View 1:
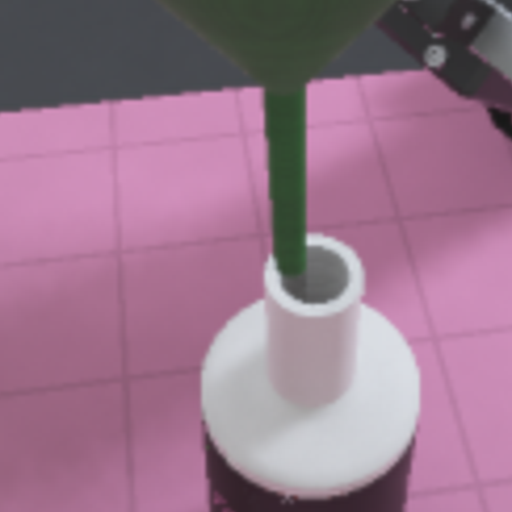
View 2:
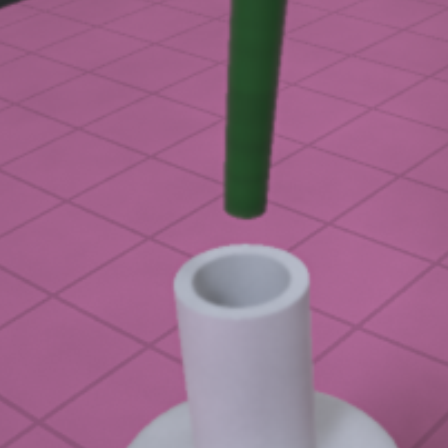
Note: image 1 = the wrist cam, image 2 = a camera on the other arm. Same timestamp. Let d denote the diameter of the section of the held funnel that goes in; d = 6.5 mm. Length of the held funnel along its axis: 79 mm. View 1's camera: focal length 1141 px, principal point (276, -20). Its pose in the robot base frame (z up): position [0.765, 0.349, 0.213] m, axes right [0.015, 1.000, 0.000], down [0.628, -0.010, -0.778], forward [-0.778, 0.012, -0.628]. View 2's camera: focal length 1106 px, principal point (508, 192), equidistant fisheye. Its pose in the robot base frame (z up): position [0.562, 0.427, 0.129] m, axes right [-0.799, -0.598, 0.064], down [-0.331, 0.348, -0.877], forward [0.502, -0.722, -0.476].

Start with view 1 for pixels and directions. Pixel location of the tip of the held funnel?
(290, 265)
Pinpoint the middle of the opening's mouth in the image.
(314, 274)
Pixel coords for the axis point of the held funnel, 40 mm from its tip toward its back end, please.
(283, 65)
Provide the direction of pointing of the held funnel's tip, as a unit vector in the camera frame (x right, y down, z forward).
[0.03, 0.84, 0.54]
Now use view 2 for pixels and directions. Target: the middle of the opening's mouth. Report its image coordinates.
(241, 279)
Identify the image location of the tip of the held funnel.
(245, 207)
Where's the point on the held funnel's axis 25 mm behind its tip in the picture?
(257, 16)
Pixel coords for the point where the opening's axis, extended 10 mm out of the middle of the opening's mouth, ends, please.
(236, 207)
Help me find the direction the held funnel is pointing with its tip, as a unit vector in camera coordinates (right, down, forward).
[-0.17, 0.84, 0.51]
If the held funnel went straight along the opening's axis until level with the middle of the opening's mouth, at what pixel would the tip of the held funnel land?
(248, 256)
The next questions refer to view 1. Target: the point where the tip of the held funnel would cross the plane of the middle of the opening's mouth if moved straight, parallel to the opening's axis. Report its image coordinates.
(290, 291)
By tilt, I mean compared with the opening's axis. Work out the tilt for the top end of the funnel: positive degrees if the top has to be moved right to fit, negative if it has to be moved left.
+2°
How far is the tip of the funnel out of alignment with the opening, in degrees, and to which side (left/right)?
2 degrees, right
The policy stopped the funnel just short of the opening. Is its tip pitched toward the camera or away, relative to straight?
Its tip is pitched toward the camera.
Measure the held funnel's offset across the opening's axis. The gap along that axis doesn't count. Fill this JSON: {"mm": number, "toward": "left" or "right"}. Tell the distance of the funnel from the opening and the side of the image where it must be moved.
{"mm": 3.9, "toward": "right"}
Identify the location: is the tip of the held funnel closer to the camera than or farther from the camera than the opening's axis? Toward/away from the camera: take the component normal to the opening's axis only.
Closer
